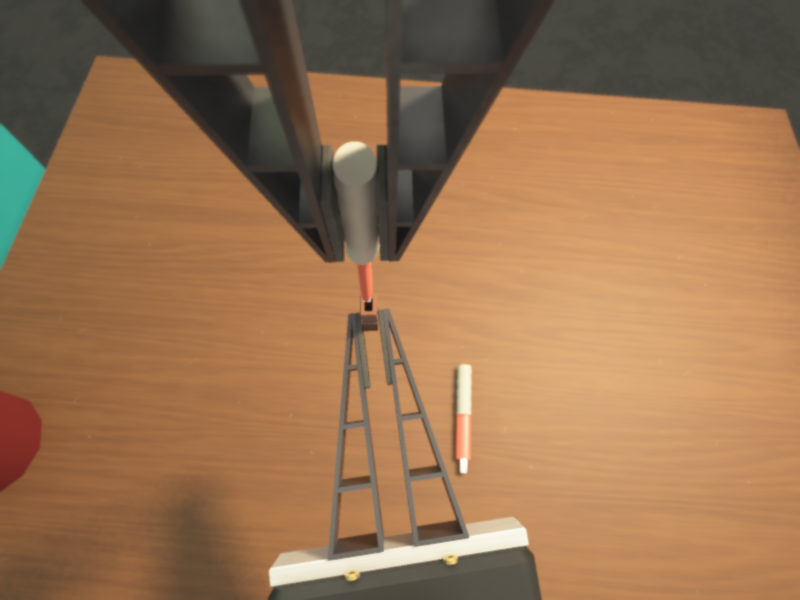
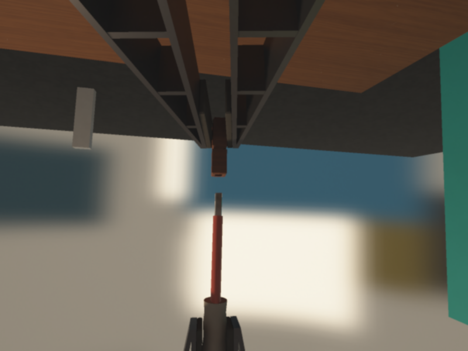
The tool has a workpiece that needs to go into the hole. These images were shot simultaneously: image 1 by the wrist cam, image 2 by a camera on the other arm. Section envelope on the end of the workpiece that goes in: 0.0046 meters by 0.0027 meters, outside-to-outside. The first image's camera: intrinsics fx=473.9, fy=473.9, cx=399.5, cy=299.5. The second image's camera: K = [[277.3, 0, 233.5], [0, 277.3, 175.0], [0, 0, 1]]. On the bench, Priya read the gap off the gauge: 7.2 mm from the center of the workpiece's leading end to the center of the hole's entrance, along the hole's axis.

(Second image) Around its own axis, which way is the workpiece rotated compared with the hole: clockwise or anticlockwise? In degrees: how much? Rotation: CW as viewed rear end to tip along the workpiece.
0°
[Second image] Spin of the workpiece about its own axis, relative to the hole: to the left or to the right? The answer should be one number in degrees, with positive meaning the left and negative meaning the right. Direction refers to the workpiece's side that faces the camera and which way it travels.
0
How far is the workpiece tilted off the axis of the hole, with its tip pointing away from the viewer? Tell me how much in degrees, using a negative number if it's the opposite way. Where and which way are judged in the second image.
0
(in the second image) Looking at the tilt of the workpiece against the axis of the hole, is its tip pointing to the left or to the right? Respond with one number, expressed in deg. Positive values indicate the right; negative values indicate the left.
1
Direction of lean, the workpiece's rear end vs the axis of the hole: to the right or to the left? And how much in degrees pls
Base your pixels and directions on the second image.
Left, 1°
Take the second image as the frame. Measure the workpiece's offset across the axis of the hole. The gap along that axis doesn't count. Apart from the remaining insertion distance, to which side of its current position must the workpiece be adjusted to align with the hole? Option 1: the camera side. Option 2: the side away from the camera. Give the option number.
1
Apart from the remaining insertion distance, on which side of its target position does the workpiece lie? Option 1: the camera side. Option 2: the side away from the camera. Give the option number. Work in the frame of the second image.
2
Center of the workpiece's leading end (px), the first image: (367, 295)
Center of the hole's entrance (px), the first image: (368, 304)
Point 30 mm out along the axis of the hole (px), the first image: (364, 274)
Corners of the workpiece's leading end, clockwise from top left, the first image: (363, 289), (370, 289), (370, 302), (363, 302)
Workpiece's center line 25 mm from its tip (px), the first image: (364, 268)
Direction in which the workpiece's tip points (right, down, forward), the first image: [-0.04, 0.32, 0.95]
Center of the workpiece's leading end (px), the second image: (218, 193)
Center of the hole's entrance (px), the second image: (218, 175)
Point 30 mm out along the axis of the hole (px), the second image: (217, 251)
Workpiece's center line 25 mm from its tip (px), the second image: (216, 257)
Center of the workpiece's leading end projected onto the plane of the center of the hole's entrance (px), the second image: (218, 175)
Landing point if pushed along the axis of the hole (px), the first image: (367, 302)
